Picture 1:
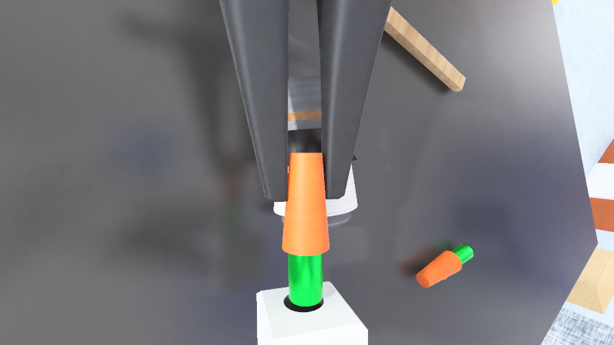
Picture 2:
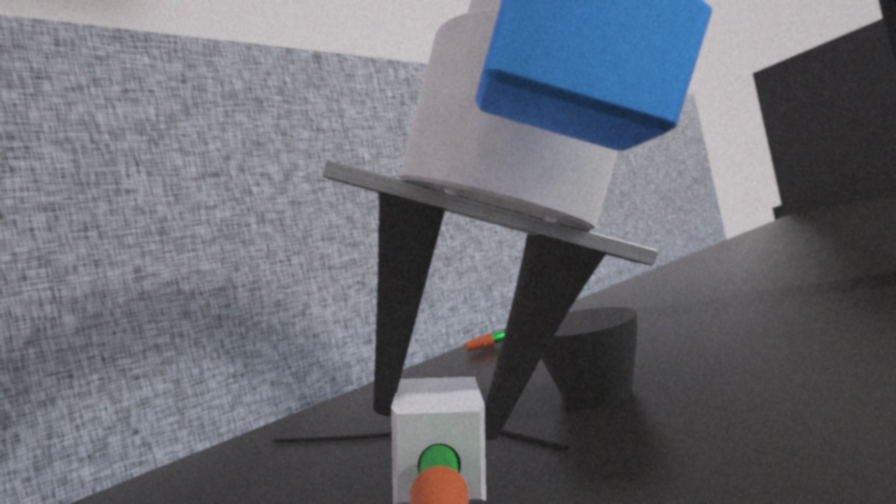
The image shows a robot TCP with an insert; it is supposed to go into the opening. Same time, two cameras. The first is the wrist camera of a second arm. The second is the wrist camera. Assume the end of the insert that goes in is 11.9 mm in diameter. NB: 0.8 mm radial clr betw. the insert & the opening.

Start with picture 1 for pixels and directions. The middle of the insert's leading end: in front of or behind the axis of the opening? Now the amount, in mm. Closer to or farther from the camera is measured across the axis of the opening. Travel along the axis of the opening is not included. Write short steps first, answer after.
Picture 1: tip at (305, 297), opening at (303, 300)
Picture 2: tip at (438, 462), opening at (439, 465)
Let g be the gap along the axis, d the offset away from picture 1's camera, and s the offset to the right in picture 1
s ≈ 0.7 mm
In picture 1 it looks 1.0 mm out along the axis: 0.87 g + 0.49 d = 1.0
In picture 2 it looks -0.8 mm out along the axis: 0.45 g + 0.86 d - 0.24 s = -0.8
Solving: g = 2.2 mm, d = -1.9 mm
So: in front, 1.9 mm
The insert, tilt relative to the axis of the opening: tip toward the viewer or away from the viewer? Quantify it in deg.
0°
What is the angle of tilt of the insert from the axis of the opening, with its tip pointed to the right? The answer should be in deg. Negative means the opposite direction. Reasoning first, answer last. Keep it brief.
Tip at (305, 297)
50 mm back along its center line: (305, 154)
If it were straight, that would be at (305, 154)
The difference has a component of 0.3 px to the right
At about 2.99 px/mm, that's 0.3 / 2.99 = 0.1 mm
Its tail end leans asin(0.1 / 50) = 0° that way
So: 0
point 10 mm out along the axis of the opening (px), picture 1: (303, 273)
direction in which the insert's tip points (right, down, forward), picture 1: [0.00, 1.00, 0.09]
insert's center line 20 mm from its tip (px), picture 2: (439, 499)
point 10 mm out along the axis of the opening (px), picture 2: (439, 481)
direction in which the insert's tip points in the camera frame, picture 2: [-0.04, 0.01, 1.00]
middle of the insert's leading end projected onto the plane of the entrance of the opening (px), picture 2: (438, 459)
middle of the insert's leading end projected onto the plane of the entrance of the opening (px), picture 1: (305, 303)
